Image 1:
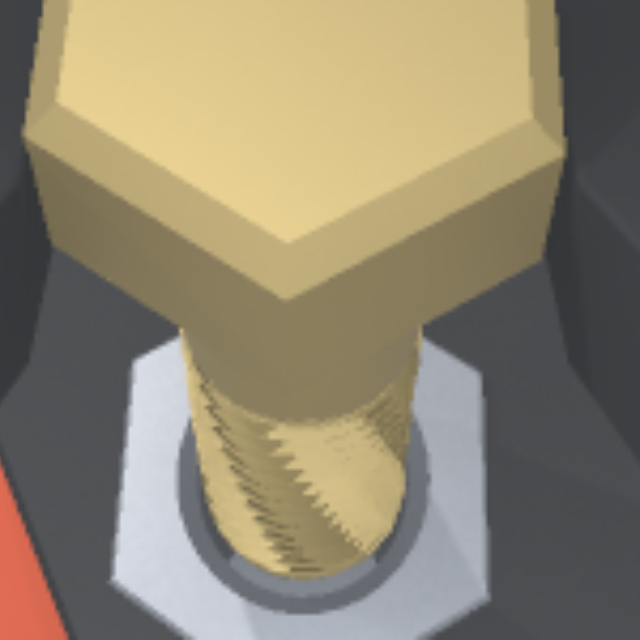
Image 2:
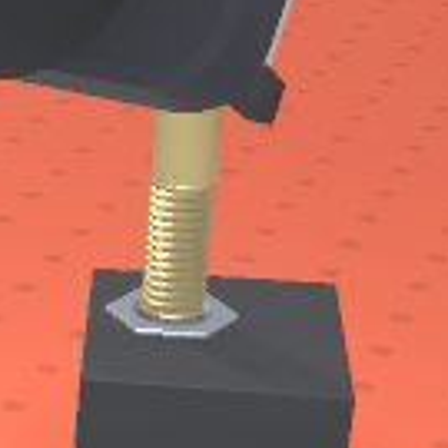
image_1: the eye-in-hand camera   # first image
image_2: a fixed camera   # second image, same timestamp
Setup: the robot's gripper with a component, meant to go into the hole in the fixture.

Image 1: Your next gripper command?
It's lined up and straight, so guide it straight in.
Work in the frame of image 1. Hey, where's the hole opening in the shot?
(303, 472)
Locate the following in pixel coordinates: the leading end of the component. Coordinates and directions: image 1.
(303, 472)
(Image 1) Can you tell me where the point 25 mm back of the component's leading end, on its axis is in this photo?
(302, 377)
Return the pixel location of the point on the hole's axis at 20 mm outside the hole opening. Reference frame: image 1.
(303, 399)
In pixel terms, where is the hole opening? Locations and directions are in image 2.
(171, 309)
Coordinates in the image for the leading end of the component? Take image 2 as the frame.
(172, 309)
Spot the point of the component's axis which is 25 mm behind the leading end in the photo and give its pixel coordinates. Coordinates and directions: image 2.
(179, 233)
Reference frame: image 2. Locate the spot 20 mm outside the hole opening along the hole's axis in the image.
(177, 249)
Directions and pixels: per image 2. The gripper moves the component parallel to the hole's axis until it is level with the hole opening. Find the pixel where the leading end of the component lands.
(171, 309)
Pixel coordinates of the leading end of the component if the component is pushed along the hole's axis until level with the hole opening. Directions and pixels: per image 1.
(303, 472)
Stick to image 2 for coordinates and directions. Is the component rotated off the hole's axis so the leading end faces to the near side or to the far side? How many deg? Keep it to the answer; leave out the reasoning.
0.2° to the near side
